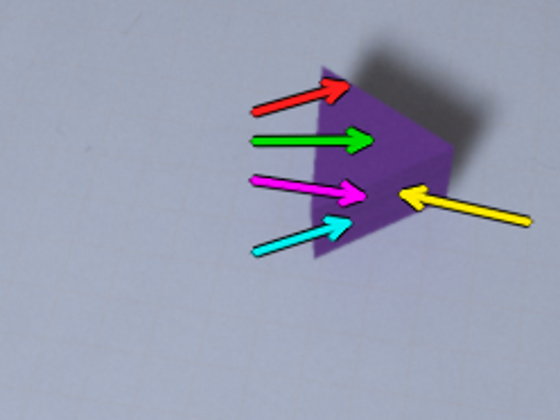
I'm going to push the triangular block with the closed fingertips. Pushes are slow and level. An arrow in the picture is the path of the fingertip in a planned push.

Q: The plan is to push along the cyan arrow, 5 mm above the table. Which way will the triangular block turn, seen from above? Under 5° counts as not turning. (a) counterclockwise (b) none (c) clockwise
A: a
